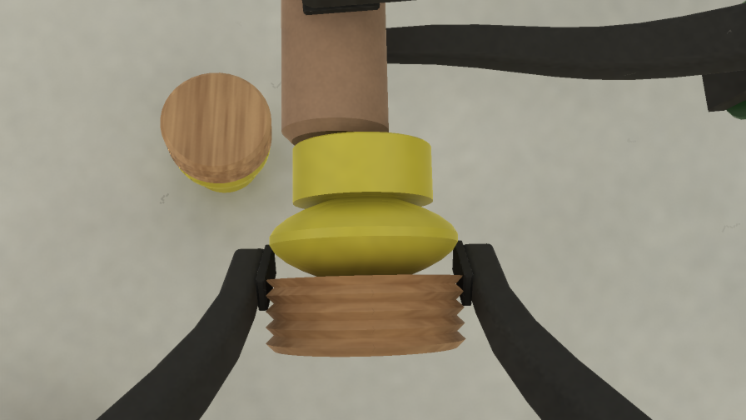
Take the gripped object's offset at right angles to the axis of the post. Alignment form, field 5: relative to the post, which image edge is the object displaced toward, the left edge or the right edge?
Right edge
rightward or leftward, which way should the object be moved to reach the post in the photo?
leftward
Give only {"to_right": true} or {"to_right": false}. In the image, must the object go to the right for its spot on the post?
{"to_right": false}
